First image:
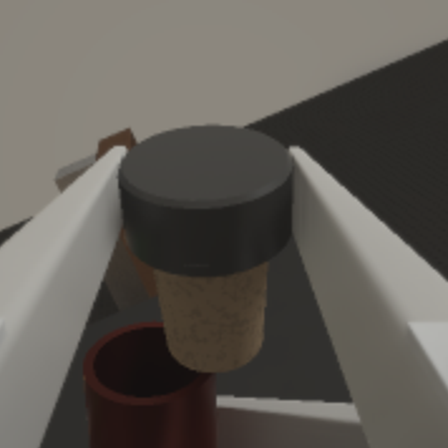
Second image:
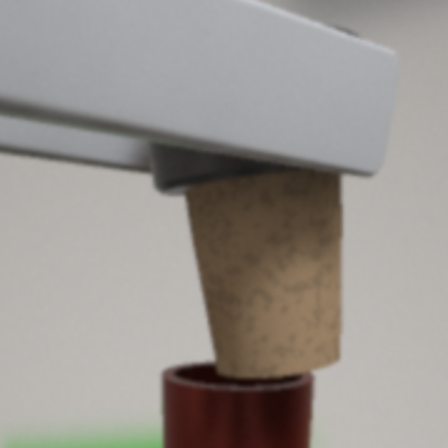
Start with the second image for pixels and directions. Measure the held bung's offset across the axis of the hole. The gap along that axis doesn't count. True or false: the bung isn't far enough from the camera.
True

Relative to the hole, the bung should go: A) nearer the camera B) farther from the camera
B

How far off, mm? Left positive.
-7 mm

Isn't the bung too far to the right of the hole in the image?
Yes

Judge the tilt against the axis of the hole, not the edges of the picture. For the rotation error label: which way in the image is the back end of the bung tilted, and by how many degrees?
Left, 8°

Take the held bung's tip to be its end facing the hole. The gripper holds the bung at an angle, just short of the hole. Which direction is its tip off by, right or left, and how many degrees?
Right, 8 degrees
